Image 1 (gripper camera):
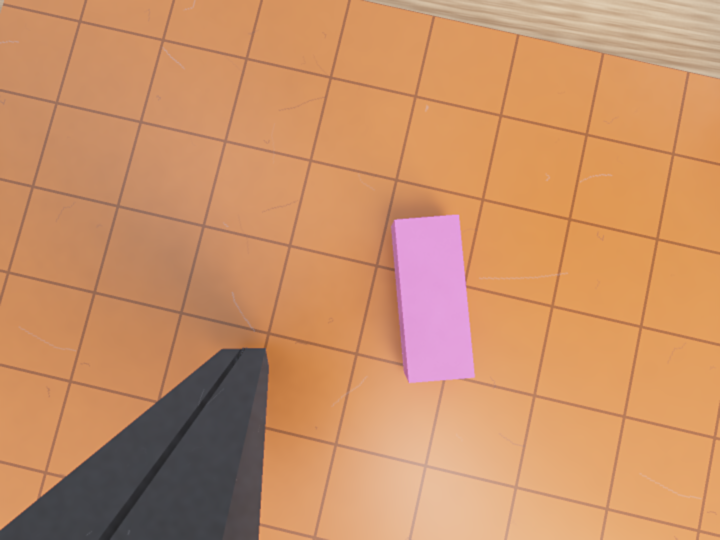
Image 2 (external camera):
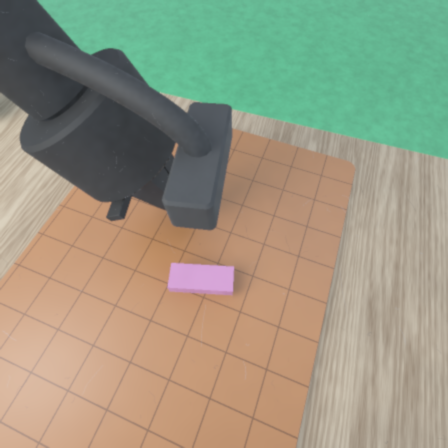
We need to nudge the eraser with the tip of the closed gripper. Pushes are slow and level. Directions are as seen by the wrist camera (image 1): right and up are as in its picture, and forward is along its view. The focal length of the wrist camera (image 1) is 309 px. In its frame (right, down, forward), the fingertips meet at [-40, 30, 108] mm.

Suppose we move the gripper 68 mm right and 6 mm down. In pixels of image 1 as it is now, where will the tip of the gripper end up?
[439, 373]

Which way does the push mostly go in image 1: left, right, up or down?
right

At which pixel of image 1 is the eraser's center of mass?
[430, 296]

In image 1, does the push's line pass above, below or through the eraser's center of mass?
Below it

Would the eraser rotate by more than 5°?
Yes

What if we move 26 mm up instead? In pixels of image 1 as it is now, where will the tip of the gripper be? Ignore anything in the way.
[246, 282]
